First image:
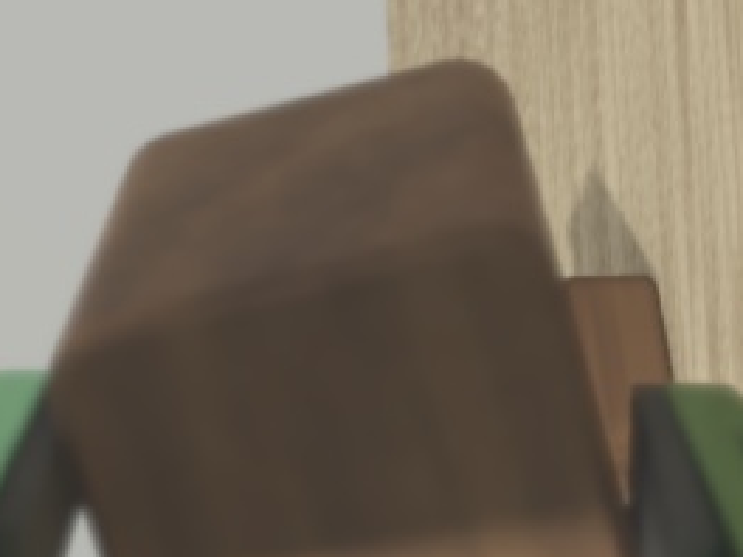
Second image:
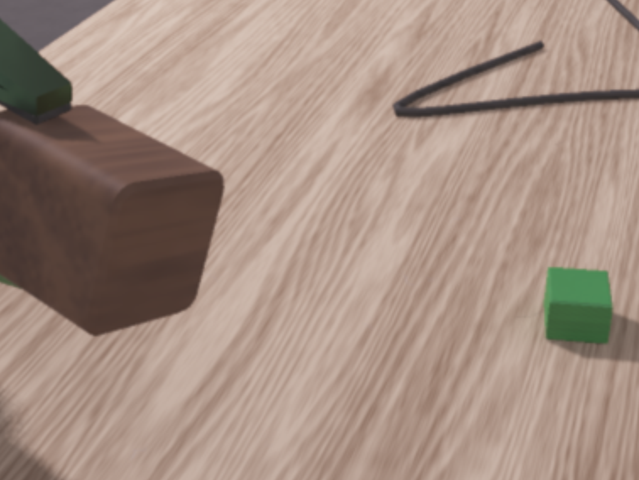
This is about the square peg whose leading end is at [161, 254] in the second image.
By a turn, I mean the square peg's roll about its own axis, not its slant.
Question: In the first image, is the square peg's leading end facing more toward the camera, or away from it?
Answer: away
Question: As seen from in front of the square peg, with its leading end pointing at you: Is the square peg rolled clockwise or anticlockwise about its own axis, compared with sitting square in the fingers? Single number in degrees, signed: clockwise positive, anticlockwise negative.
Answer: 16
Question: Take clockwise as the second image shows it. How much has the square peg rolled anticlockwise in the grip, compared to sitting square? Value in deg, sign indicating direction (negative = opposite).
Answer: -16
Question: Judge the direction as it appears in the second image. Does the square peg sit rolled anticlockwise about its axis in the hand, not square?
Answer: no
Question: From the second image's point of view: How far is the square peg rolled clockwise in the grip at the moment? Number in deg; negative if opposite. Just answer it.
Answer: 16
